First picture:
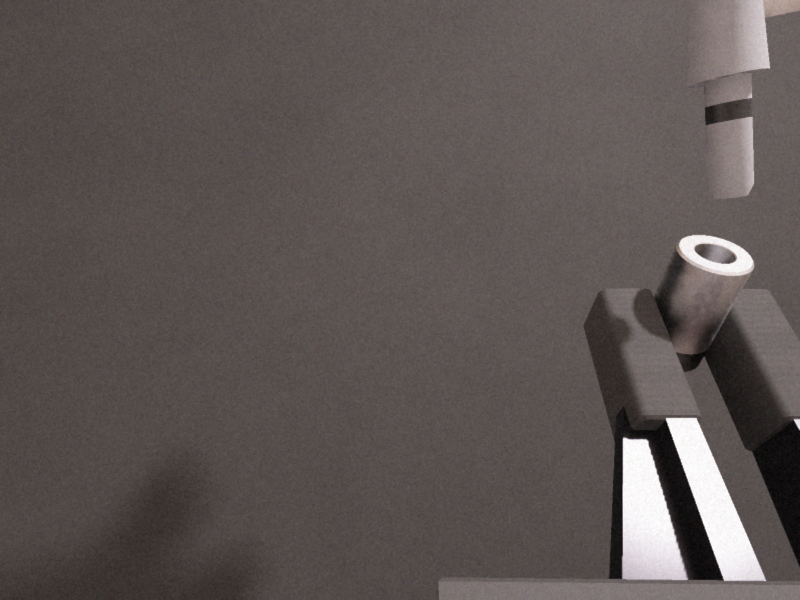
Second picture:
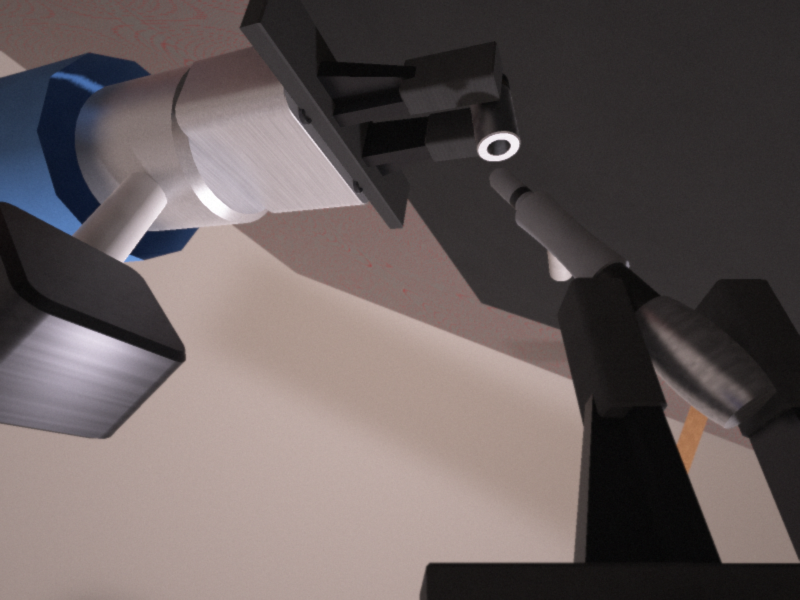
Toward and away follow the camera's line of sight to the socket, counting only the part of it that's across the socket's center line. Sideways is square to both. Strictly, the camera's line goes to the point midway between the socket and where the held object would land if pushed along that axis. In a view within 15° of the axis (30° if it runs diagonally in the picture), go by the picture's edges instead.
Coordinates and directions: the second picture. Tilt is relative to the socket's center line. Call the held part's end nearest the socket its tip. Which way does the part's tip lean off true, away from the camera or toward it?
Away

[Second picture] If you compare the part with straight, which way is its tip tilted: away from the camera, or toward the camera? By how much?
Away from the camera, 15 degrees

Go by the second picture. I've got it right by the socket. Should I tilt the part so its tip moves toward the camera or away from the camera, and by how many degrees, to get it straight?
Tip toward the camera, 15°

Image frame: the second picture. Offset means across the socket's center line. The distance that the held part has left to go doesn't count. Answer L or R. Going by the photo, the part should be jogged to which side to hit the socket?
R

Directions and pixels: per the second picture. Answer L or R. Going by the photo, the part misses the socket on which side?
L

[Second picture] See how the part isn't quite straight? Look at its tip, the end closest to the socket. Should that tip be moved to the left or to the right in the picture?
Right

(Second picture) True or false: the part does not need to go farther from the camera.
False

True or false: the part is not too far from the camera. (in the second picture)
True
